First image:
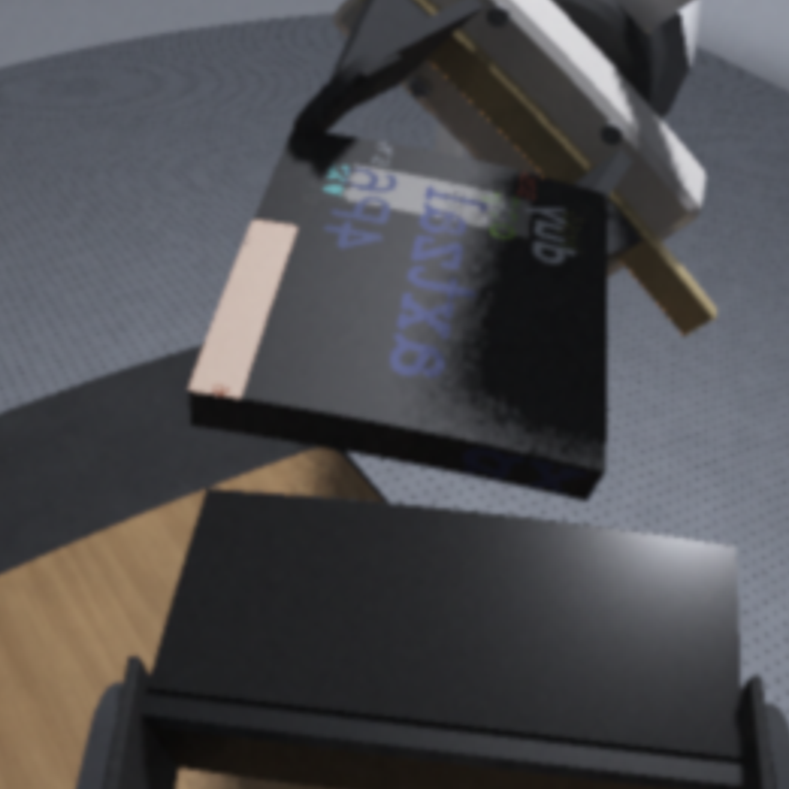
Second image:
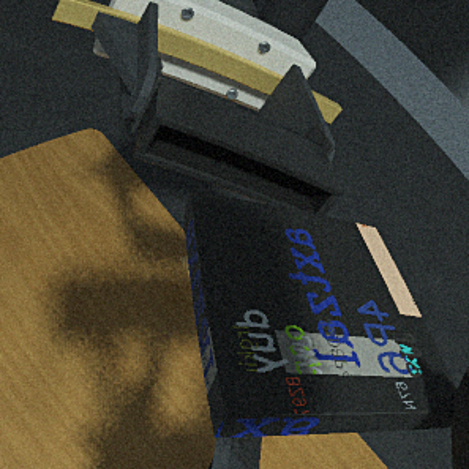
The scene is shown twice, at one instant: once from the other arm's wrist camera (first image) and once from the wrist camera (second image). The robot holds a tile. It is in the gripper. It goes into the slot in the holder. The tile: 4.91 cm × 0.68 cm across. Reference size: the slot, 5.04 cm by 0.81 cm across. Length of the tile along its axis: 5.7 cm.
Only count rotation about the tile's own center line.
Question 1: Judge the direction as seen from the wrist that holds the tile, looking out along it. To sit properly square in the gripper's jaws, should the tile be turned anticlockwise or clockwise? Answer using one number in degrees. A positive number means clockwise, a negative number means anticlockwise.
-29
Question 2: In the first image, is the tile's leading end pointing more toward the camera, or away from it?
Toward
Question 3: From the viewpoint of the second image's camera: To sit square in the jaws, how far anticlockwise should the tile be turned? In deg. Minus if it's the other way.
+29
